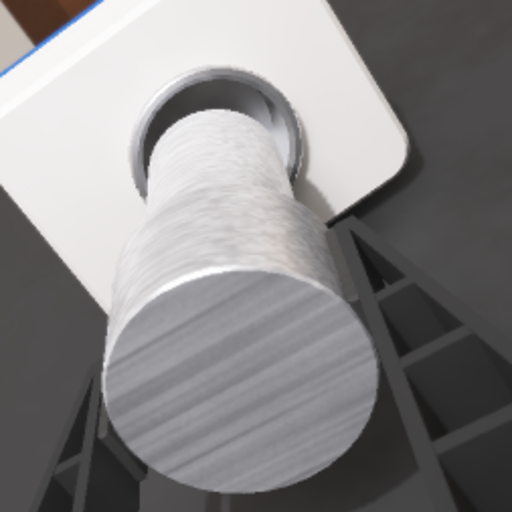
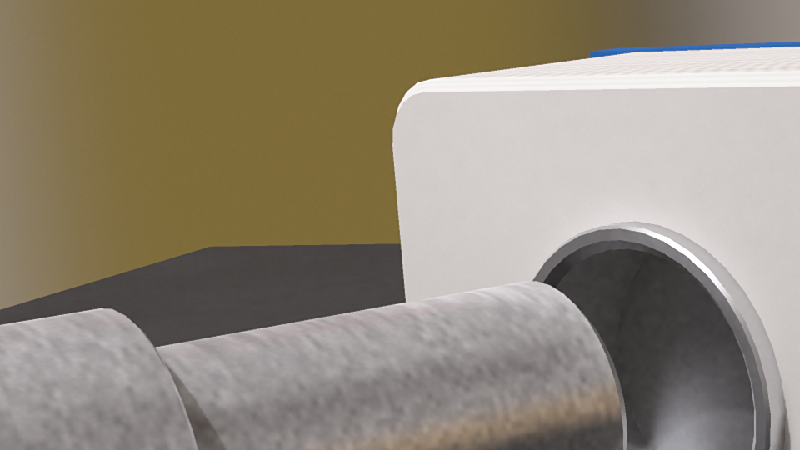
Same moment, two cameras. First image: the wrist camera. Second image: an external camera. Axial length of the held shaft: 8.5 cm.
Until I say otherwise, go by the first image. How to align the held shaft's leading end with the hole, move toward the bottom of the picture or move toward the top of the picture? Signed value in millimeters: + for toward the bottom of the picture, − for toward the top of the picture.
-1.0
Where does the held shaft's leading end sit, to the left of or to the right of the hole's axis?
left
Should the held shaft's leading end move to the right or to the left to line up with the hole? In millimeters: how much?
2.5 mm right
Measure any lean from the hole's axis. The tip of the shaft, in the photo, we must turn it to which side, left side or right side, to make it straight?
left
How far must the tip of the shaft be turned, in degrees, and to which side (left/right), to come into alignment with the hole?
8.9 degrees, left
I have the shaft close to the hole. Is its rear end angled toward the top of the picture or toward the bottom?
Bottom
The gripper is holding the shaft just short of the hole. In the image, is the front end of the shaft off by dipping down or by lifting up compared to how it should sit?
up
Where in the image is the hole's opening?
(217, 154)
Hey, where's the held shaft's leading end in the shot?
(215, 170)
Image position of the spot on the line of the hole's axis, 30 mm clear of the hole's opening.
(246, 191)
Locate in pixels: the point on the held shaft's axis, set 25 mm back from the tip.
(220, 216)
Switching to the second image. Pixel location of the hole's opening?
(631, 395)
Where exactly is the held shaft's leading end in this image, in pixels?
(560, 404)
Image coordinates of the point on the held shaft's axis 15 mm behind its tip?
(455, 427)
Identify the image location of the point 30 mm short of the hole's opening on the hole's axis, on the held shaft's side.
(453, 448)
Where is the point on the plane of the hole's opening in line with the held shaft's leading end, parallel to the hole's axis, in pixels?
(615, 388)
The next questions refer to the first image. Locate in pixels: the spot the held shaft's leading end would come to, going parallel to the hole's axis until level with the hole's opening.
(207, 159)
